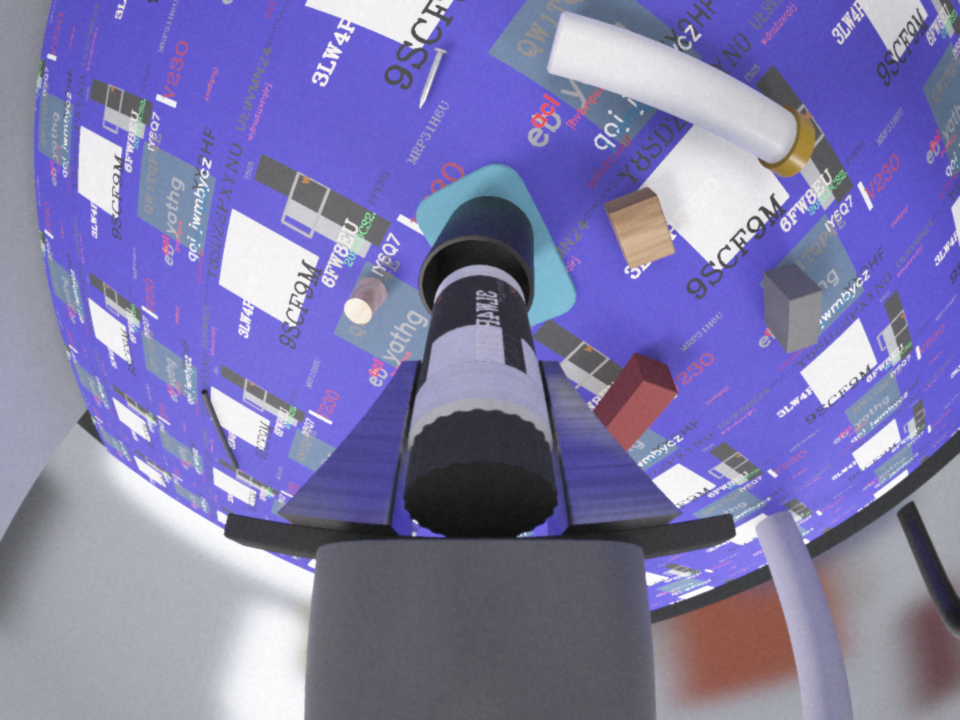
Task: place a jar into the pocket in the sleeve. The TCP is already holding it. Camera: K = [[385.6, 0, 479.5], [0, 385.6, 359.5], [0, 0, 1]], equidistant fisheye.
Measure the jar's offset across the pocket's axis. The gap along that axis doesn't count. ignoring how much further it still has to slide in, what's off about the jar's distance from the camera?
it's too far
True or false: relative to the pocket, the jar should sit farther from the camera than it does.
False
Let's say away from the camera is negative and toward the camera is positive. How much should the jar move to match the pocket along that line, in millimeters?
+2.2 mm
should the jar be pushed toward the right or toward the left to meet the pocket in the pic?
toward the left
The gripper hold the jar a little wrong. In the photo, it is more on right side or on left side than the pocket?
Right side
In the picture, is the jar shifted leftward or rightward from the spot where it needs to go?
It's shifted rightward.
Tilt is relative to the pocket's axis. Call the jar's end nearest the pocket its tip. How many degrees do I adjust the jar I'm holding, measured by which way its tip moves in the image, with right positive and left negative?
6°
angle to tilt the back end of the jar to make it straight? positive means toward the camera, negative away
-4°
